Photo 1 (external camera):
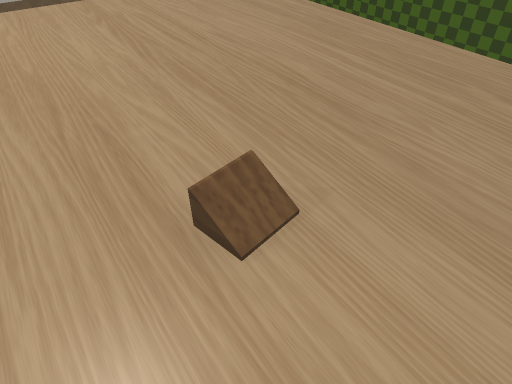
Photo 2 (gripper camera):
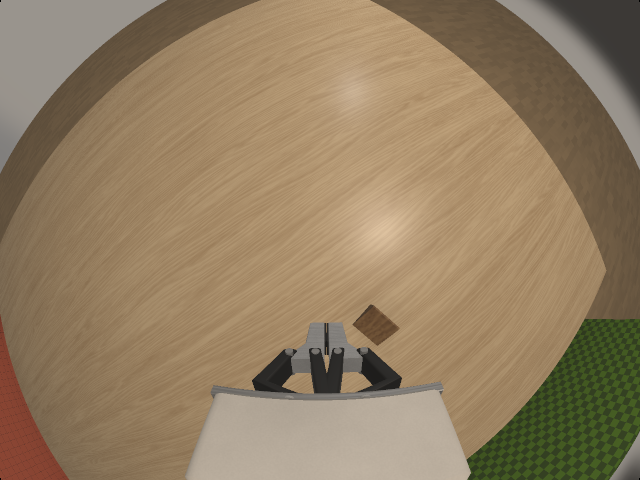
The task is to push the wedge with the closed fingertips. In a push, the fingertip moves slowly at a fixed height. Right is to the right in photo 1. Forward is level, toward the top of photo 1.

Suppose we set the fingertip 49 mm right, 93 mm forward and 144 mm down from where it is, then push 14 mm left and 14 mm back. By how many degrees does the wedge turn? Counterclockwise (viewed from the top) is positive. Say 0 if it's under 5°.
0
